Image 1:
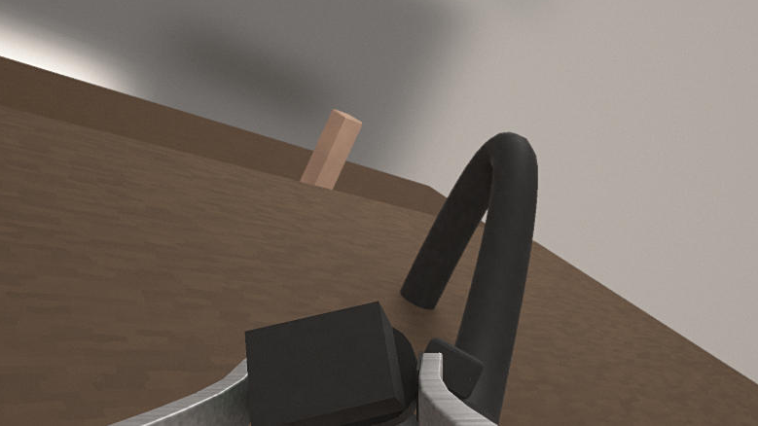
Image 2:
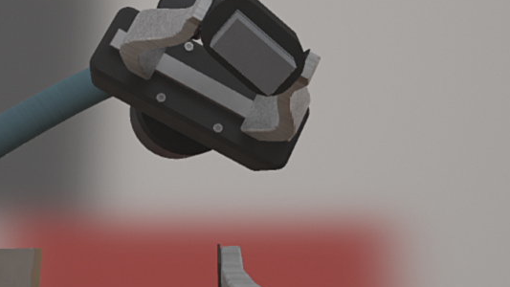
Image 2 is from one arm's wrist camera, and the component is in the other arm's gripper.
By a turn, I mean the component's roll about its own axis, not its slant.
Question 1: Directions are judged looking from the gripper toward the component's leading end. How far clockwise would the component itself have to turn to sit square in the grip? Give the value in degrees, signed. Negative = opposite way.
+12
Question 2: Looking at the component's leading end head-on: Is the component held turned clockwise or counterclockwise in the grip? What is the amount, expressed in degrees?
Clockwise, 12 degrees
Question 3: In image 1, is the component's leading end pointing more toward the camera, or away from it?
Away
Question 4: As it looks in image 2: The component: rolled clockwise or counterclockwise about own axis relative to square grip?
Clockwise
